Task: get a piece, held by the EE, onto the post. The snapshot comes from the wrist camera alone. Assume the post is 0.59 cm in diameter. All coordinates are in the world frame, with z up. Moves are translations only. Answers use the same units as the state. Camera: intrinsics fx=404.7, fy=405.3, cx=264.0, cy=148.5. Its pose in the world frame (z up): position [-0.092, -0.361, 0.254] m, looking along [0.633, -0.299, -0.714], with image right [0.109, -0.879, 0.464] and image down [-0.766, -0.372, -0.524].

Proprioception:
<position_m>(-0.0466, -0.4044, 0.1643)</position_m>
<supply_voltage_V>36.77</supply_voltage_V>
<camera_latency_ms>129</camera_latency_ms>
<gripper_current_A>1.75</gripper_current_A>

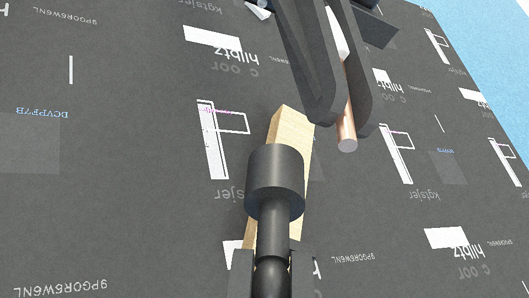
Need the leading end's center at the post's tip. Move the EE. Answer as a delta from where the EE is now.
(0.0024, -0.0150, 0.0174)
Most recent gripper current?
1.75 A
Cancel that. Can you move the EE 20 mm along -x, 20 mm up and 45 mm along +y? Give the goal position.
(-0.0666, -0.3594, 0.1843)
